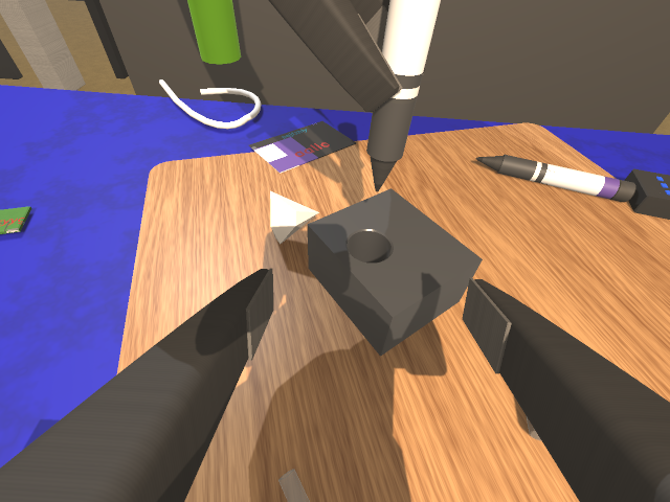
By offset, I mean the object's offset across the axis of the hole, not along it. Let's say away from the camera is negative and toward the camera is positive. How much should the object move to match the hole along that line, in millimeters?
+12.2 mm

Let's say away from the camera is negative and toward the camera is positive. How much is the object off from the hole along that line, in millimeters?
-12.2 mm

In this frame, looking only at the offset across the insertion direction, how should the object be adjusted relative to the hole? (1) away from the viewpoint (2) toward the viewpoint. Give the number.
2

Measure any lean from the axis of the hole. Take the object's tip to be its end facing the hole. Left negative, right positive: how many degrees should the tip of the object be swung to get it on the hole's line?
2°

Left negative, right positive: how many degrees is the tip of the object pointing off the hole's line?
-2°

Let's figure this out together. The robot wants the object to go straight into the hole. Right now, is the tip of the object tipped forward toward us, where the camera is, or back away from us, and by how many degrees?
Forward toward us, 2 degrees.
